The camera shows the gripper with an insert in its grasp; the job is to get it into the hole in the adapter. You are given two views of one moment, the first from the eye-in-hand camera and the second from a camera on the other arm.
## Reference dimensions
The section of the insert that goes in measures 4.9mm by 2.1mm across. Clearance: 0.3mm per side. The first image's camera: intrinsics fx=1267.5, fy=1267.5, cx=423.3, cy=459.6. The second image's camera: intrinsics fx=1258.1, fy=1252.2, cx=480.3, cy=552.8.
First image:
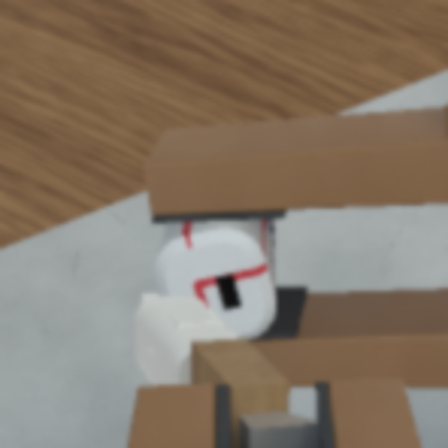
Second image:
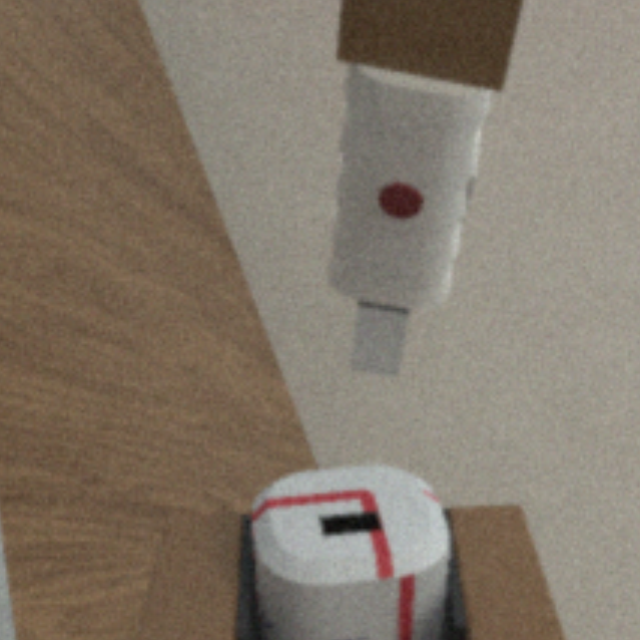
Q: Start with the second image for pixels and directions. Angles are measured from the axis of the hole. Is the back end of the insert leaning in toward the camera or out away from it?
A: toward
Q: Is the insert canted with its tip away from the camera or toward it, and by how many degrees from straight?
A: Tip away from the camera, 18.3°
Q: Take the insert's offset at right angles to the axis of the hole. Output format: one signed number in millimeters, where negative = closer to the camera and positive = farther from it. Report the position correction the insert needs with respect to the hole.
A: -11.6
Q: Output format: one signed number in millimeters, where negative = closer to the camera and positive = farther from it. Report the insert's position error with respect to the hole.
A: 11.6
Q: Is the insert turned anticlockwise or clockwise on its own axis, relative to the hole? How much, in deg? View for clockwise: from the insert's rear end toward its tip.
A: 15.9° clockwise
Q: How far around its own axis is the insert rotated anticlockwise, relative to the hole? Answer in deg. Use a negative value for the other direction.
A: -15.9
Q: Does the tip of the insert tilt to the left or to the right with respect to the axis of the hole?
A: Left
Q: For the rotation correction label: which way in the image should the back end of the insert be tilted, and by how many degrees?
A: Left, 4.9°
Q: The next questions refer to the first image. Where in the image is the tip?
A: (147, 307)
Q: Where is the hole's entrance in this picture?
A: (228, 292)
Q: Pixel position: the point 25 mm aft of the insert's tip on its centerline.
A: (189, 355)
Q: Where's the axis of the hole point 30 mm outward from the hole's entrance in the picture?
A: (221, 369)
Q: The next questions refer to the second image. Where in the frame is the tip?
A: (374, 368)
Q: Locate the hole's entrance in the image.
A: (350, 523)
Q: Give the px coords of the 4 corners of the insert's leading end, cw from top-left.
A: (356, 358), (394, 365), (392, 377), (354, 371)
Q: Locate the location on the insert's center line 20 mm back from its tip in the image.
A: (396, 225)
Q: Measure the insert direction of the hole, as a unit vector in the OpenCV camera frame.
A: [-0.07, 0.75, 0.65]
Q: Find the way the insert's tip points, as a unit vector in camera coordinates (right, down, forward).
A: [-0.17, 0.51, 0.85]
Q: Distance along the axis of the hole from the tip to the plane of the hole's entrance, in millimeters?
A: 11.0 mm
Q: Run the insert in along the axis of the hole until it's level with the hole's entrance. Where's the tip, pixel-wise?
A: (373, 454)
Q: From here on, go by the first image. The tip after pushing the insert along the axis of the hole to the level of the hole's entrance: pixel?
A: (154, 281)
